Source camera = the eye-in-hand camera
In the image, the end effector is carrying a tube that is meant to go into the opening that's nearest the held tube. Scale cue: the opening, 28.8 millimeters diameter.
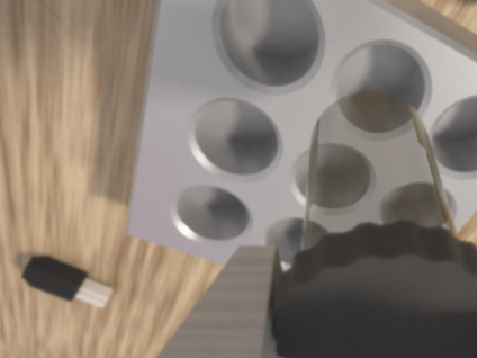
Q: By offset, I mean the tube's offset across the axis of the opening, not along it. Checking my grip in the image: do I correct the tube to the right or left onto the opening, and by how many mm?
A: Right, 4.7 mm
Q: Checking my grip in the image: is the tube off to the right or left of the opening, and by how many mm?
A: Left, 4.7 mm
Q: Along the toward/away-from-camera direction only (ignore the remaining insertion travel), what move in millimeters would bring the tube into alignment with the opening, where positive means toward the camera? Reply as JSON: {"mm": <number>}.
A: {"mm": -8.6}
